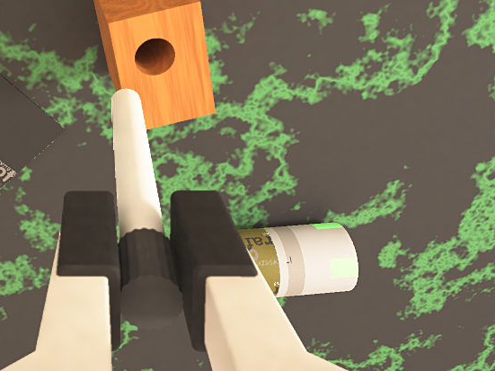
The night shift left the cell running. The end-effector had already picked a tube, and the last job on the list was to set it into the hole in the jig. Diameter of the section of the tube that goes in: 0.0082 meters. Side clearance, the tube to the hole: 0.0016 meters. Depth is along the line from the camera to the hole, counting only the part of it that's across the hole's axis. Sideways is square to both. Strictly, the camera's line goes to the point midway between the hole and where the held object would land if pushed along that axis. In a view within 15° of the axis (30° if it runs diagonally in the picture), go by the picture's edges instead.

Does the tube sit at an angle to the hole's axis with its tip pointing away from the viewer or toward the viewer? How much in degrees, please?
9.0 deg away

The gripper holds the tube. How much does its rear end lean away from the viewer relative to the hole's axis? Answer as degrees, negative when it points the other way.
-9.0

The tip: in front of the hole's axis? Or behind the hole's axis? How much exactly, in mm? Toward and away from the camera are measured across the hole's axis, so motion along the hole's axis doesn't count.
7.1 mm behind

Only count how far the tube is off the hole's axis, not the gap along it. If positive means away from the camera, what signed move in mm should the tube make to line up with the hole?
-7.1 mm

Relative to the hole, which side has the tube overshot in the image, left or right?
Left
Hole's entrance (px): [154, 57]
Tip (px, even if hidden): [125, 101]
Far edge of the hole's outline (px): [162, 73]
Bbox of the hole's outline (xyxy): [134, 38, 175, 75]
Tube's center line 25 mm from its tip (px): [130, 140]
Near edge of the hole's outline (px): [147, 40]
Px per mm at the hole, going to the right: 3.6
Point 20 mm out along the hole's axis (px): [172, 90]
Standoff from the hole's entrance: 3.4 mm
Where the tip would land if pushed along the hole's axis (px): [123, 95]
